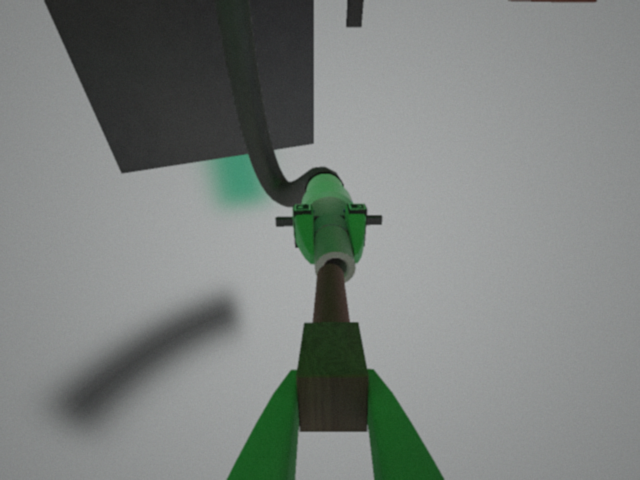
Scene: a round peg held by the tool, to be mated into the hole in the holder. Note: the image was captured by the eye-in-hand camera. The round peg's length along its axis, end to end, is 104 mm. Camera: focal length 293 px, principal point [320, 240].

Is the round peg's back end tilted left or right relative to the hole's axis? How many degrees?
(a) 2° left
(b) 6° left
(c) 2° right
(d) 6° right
a
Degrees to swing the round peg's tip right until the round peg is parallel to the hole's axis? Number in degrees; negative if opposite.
-2
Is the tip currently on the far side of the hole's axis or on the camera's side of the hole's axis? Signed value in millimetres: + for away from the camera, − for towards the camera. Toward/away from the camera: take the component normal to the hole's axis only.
-13
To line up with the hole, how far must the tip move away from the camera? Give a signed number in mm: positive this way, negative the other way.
+13
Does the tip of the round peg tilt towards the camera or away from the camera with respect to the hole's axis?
away
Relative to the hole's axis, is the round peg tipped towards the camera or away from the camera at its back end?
towards
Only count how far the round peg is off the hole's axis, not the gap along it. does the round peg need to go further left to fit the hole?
no
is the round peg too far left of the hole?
yes
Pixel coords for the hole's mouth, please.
[335, 269]
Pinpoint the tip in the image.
[330, 276]
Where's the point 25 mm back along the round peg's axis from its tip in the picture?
[330, 293]
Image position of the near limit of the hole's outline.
[334, 258]
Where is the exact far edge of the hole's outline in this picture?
[336, 278]
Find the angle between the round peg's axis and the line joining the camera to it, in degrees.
22
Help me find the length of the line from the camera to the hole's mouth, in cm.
22.2 cm
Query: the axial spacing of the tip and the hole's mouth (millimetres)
27
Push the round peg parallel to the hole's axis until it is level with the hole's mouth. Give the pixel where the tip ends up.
[328, 254]
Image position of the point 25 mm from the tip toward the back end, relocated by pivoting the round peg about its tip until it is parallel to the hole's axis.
[332, 301]
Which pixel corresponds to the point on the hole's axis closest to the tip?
[338, 291]
